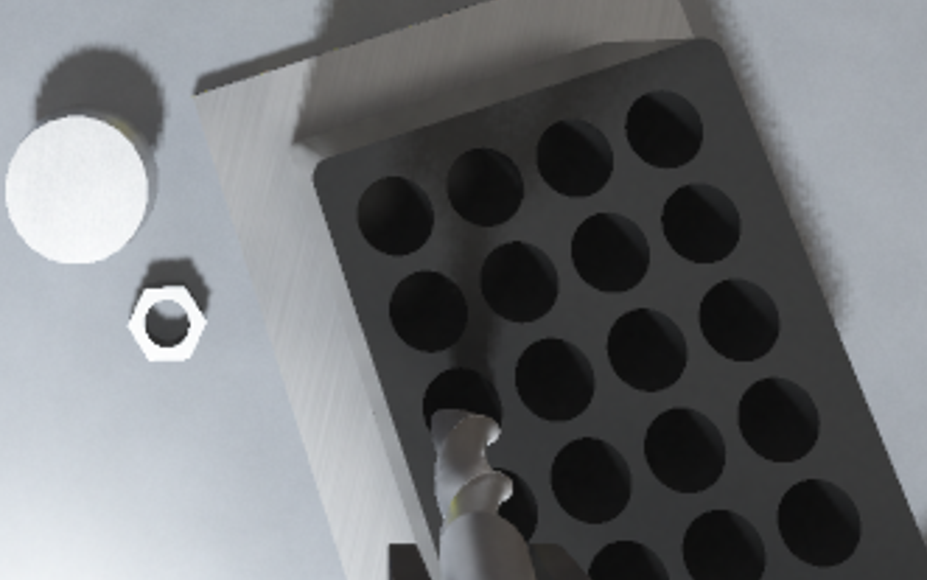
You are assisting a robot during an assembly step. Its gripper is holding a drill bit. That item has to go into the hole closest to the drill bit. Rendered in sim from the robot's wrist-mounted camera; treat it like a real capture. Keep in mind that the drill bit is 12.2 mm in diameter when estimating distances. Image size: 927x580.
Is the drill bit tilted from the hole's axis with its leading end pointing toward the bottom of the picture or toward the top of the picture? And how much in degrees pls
1 degree up
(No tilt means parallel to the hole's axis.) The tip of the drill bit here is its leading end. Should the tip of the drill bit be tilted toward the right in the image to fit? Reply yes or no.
no
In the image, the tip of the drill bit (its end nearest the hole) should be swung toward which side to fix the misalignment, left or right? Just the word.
left
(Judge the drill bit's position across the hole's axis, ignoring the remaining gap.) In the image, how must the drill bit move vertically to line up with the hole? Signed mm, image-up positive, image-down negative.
+3 mm
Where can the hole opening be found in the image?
[462, 409]
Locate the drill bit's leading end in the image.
[464, 426]
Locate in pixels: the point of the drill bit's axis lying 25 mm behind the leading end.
[471, 470]
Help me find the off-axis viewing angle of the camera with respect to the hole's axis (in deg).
18
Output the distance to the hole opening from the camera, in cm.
26.8 cm
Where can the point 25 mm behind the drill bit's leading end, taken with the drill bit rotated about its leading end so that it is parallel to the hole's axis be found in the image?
[497, 469]
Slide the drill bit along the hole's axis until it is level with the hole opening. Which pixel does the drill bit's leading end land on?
[463, 424]
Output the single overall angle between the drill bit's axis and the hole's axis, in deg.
10
